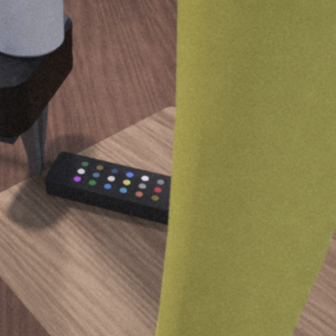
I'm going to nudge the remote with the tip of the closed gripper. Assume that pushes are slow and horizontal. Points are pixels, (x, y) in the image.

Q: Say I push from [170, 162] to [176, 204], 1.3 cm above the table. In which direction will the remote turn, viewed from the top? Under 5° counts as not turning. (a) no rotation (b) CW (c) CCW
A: b
